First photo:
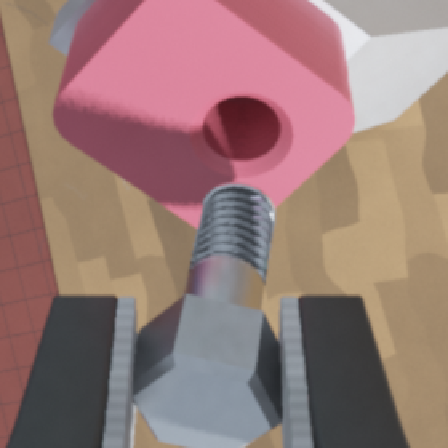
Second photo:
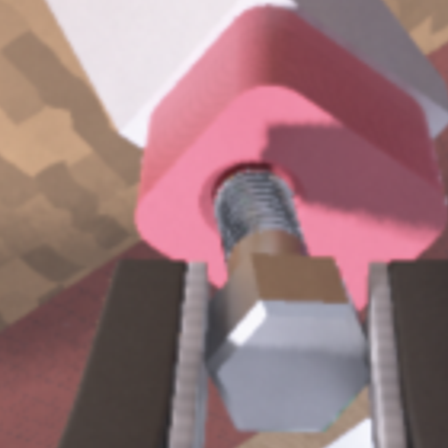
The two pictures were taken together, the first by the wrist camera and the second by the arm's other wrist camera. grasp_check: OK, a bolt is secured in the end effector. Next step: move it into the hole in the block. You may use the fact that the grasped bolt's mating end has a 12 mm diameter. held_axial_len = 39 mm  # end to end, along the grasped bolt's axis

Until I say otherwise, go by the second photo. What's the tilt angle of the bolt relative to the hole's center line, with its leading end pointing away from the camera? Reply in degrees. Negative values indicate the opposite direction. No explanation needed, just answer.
5.7
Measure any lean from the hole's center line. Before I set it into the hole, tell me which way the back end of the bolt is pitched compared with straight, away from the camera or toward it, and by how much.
Toward the camera by 5.7°
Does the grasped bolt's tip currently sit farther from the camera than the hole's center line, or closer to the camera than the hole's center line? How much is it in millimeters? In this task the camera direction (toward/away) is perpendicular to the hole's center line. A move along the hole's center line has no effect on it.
closer, 7.3 mm
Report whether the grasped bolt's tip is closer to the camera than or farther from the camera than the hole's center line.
closer
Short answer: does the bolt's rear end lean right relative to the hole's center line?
yes
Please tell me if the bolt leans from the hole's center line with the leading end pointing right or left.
left
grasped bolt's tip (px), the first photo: (239, 208)
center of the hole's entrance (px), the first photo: (241, 135)
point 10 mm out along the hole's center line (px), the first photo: (241, 171)
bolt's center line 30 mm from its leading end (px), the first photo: (212, 356)
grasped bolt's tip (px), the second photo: (253, 202)
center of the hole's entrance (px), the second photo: (252, 202)
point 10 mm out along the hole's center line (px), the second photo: (253, 242)
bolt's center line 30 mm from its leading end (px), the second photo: (283, 326)
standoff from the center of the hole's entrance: 9.9 mm
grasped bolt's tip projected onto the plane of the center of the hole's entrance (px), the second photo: (253, 164)
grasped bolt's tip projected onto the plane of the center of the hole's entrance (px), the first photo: (240, 171)
